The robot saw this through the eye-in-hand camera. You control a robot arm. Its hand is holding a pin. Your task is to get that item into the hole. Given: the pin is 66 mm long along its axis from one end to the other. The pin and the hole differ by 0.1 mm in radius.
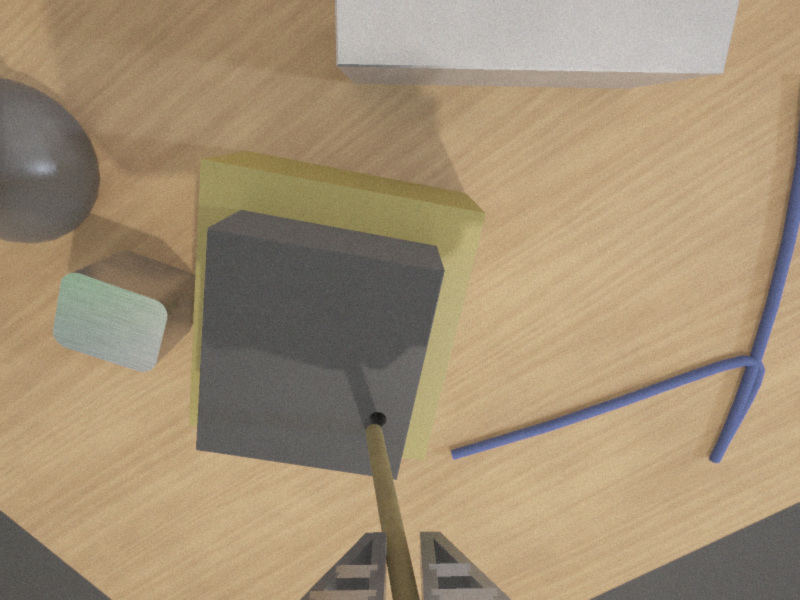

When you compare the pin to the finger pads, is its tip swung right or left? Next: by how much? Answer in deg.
9° left
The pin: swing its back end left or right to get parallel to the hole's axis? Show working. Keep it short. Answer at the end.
Tip at [373, 431]
50 mm back along its center line: [400, 568]
If it were straight, that would be at [362, 578]
The difference has a component of 36.6 px right
At about 4.88 px/mm, that's 36.6 / 4.88 = 7.5 mm
Its back end leans asin(7.5 / 50) = 9° that way, so its tip points left
=> left
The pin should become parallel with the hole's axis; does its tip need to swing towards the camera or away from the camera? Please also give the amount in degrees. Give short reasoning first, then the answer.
If it were straight, the pin would be seen about 35° from end-on
It's seen about 33° from end-on
Its back end leans 35 - 33 = 2° towards the camera, so its tip points away from the camera
=> 2° towards
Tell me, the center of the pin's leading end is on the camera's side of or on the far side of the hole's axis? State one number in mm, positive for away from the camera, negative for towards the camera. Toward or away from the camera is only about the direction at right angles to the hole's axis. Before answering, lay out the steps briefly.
Tip at [373, 431], hole at [377, 419]
Gap along the axis ≈ 1.3 mm
Pushed straight in, it lands at [373, 429]
Its miss has a component of 9.9 px away from the camera
Scale that way ≈ 2.8 px/mm
Offset = 9.9 / 2.8 = 3.5 mm
=> +3.5
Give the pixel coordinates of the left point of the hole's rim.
[368, 418]
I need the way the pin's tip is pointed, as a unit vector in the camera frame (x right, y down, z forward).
[-0.16, -0.30, 0.94]
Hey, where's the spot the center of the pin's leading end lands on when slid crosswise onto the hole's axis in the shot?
[377, 421]
